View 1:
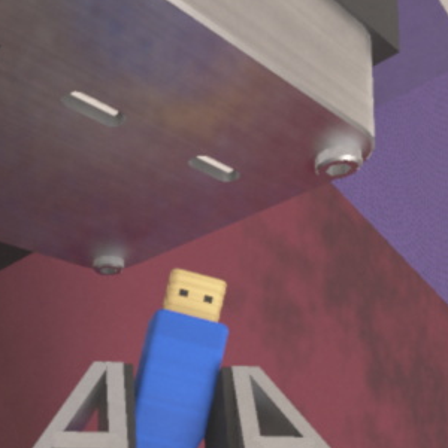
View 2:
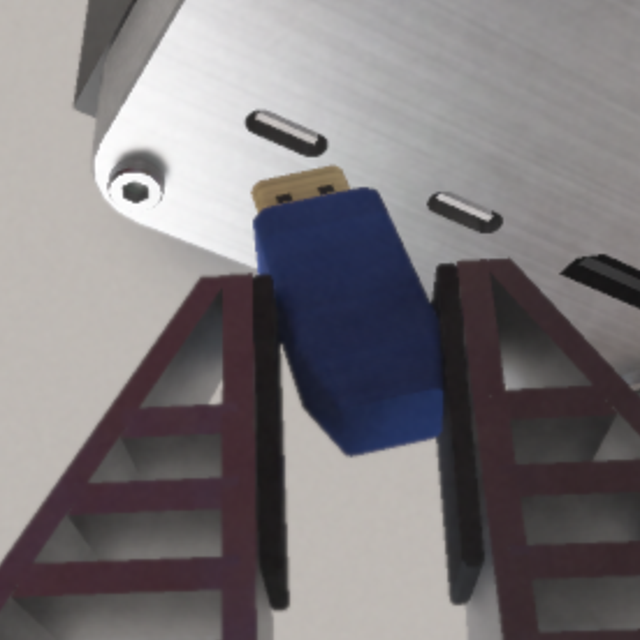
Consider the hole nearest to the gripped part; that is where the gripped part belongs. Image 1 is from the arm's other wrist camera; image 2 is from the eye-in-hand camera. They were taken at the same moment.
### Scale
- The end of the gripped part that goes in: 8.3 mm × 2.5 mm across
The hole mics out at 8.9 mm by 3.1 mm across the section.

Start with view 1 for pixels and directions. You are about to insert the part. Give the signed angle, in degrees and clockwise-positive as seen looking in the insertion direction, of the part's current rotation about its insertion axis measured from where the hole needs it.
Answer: -33.8°

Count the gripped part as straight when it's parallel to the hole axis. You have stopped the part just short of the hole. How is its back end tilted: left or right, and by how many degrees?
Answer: Left, 13.1°

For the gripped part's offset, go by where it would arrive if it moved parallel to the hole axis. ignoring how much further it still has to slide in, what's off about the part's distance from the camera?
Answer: it's too far

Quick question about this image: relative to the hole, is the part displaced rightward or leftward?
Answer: It's displaced leftward.
